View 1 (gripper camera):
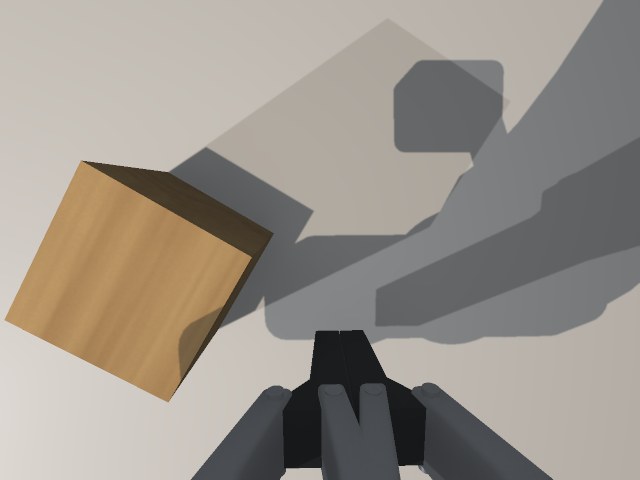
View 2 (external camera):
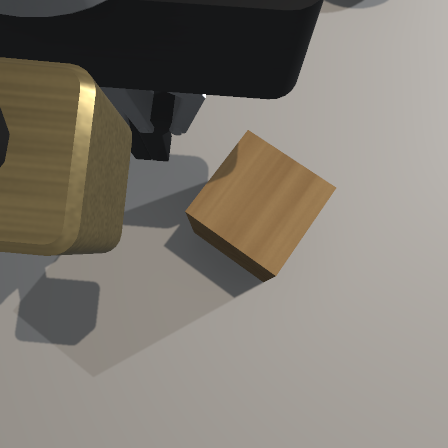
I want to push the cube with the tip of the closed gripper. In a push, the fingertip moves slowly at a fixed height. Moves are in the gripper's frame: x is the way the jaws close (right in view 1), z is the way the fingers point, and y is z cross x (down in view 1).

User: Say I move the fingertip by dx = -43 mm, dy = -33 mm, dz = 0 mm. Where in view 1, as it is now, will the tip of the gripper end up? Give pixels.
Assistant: [225, 269]

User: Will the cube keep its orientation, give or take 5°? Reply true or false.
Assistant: false
